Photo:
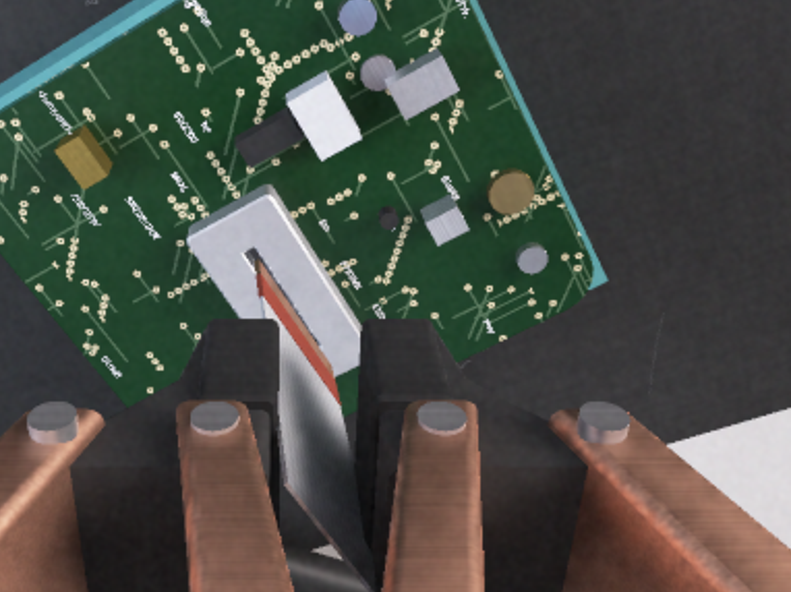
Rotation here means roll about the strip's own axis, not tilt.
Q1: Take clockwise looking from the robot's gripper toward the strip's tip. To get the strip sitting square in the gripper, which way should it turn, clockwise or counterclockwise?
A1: Clockwise

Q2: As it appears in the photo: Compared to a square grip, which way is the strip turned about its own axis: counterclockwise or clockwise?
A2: Counterclockwise

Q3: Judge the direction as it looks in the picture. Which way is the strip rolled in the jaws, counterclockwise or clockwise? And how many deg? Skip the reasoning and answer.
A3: Counterclockwise, 30 deg

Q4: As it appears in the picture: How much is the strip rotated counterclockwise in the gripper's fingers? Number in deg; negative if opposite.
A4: 30
